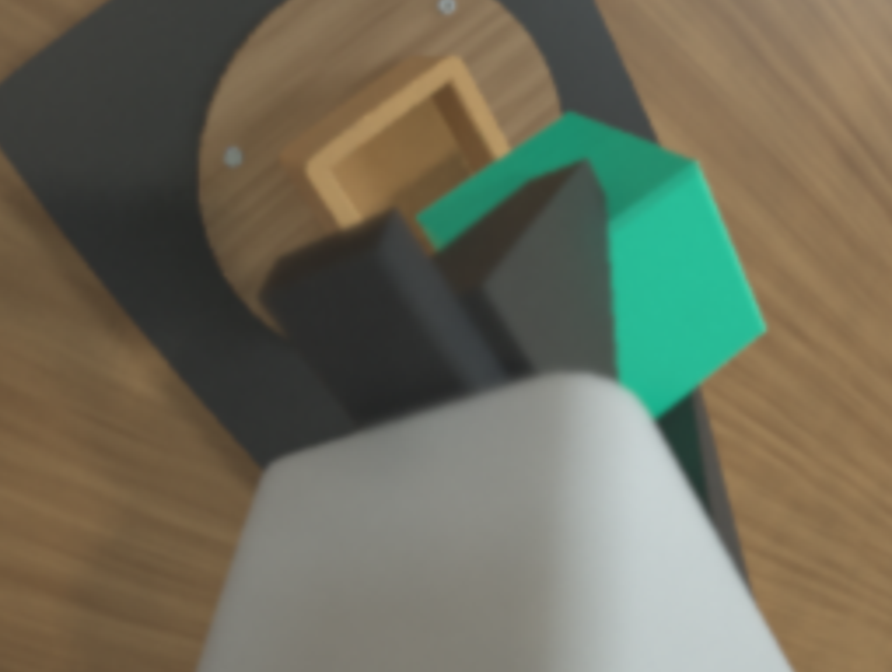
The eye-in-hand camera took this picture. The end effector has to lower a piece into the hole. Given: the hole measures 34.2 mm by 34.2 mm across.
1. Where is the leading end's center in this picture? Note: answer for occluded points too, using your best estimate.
[531, 233]
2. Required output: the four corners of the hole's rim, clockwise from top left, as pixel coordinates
[330, 170], [450, 81], [516, 199], [408, 288]
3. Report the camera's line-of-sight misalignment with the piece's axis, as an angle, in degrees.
30
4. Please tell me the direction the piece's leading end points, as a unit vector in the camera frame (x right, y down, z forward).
[-0.49, -0.37, 0.79]
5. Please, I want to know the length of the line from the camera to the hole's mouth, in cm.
20.7 cm
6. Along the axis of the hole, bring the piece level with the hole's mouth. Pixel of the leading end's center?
[429, 196]
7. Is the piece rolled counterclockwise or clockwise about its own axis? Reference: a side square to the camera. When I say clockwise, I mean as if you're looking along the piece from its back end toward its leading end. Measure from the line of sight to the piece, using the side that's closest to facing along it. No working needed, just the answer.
Clockwise
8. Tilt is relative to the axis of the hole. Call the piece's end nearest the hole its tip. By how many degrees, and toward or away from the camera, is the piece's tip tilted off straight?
5 degrees, away from the camera.
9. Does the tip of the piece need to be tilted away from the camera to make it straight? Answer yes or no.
no
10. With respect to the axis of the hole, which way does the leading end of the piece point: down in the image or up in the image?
Up
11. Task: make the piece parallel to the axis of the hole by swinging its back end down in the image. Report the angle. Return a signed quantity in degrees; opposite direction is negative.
-7
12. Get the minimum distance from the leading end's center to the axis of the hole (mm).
3
